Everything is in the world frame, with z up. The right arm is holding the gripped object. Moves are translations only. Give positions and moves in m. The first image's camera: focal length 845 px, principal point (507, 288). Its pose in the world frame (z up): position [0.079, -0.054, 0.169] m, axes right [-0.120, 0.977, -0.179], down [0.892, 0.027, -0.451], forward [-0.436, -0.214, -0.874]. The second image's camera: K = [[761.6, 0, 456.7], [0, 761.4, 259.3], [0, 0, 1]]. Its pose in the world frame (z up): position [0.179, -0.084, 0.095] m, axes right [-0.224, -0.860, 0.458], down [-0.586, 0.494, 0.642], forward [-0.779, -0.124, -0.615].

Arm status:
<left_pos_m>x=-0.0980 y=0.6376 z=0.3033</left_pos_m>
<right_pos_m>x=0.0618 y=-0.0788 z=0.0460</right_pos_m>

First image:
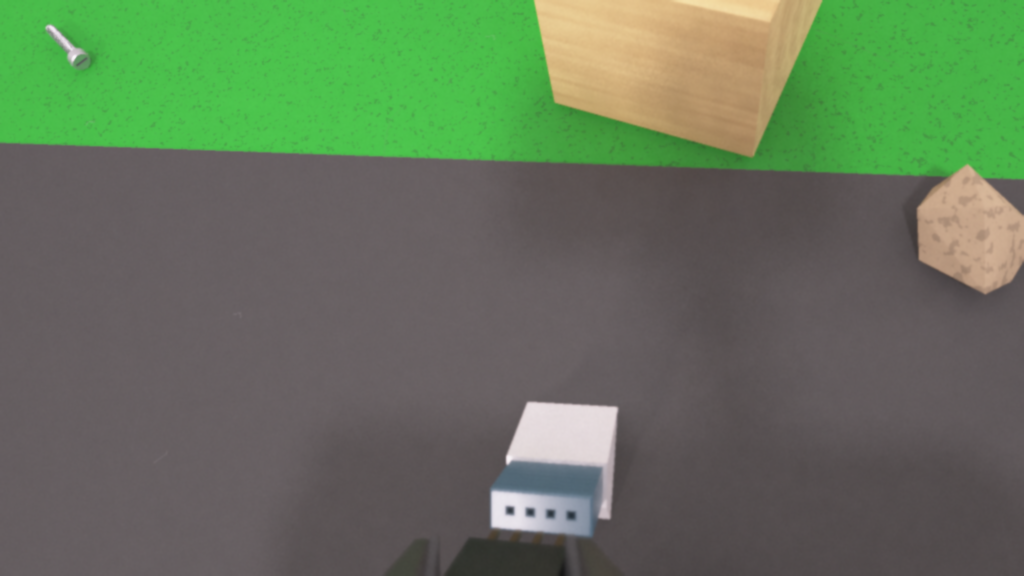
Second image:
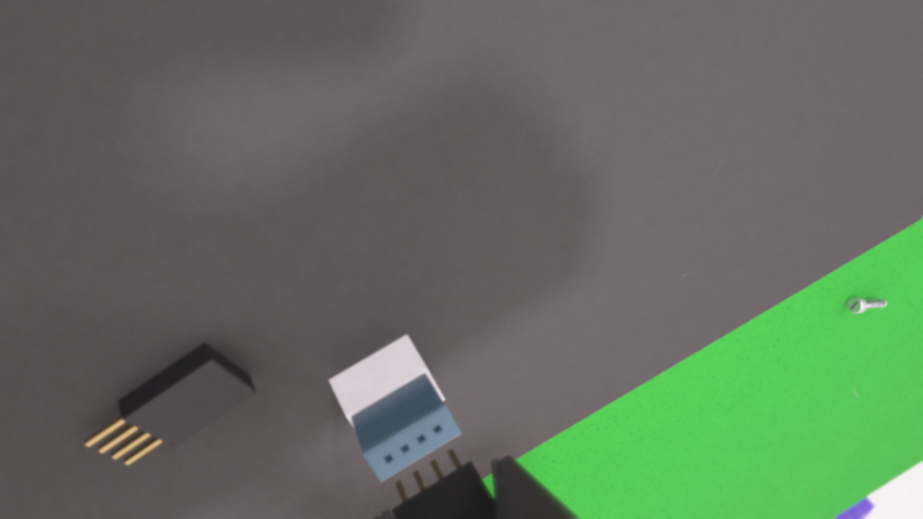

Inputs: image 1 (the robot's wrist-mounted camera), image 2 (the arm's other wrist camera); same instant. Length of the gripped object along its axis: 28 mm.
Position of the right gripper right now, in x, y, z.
x=0.0618 y=-0.0788 z=0.0460
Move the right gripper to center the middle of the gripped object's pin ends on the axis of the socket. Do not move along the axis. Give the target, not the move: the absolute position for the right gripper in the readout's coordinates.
x=0.0618 y=-0.0787 z=0.0460
